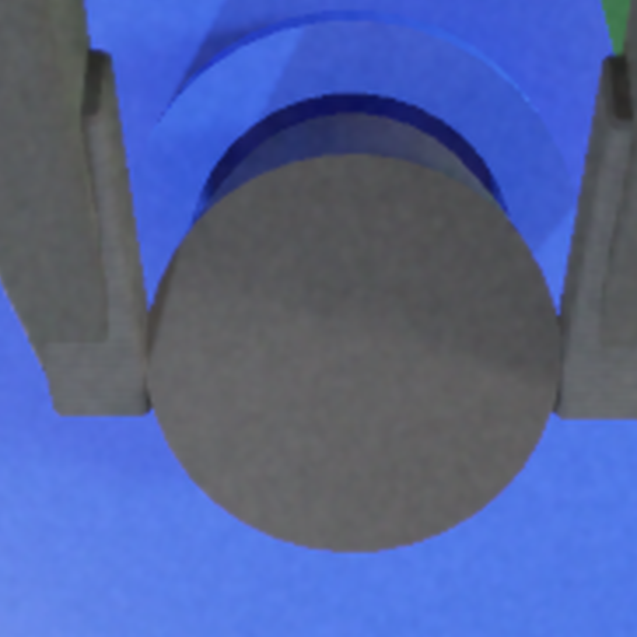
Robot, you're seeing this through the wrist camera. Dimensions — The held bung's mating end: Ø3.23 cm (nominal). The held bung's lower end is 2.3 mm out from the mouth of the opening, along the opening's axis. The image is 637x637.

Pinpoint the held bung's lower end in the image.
(351, 261)
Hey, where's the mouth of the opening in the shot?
(351, 255)
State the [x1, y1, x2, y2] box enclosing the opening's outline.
[189, 93, 511, 409]
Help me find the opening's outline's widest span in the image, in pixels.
324
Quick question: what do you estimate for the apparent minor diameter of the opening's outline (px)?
315
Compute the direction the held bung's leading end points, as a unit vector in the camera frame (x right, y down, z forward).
[-0.01, -0.33, 0.94]
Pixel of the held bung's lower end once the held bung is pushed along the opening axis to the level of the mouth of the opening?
(351, 256)
